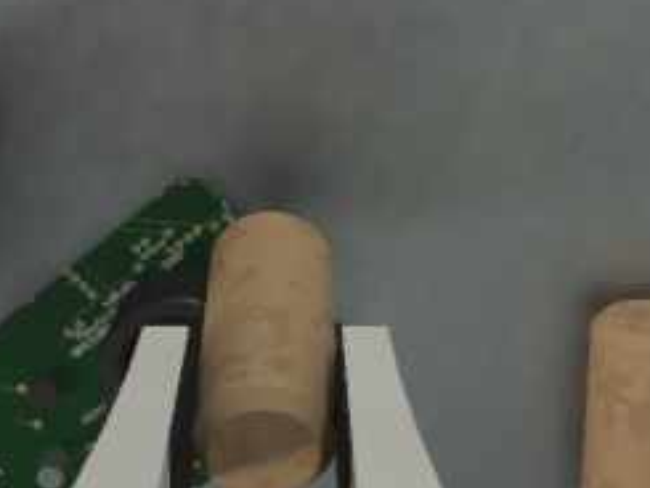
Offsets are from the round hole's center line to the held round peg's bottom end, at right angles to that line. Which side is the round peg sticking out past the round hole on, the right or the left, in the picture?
right
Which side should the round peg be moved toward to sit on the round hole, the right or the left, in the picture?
left
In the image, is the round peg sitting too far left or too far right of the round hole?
Right
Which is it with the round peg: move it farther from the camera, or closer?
Move it farther from the camera, 23.1 mm.
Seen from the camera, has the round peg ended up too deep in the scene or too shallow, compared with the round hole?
Too shallow
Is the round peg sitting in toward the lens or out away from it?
in
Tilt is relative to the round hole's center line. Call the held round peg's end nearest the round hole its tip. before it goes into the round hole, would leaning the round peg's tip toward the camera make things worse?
yes
